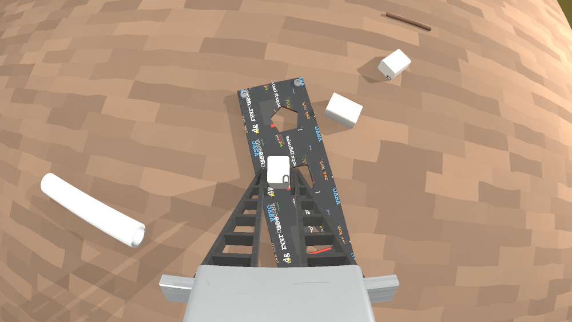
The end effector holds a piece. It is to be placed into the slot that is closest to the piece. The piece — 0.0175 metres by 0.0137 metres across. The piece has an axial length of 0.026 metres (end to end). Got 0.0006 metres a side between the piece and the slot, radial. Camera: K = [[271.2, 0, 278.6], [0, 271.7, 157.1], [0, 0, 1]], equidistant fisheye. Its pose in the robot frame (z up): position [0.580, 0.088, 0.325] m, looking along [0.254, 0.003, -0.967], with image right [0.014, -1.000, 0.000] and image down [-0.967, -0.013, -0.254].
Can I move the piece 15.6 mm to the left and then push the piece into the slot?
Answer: No. That move goes the wrong way. Swing the piece's top 3 degrees to the right, pivoting on its leading end. Turn it 14 degrees anticlockwise, as seen from its top. Shift the piece 15.6 mm to the right. Then guide it straight in.

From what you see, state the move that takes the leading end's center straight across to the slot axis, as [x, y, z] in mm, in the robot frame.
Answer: [0.4, -15.6, 0.0]
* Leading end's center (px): (280, 176)
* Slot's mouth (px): (301, 178)
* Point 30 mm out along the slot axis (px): (304, 169)

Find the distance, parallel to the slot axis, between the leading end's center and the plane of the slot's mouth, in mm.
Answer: Can't tell exactly when looking along the axis: roughly 1 to 22 mm. A side view would settle it.
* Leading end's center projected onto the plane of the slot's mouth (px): (280, 178)
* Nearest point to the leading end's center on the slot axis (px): (301, 176)
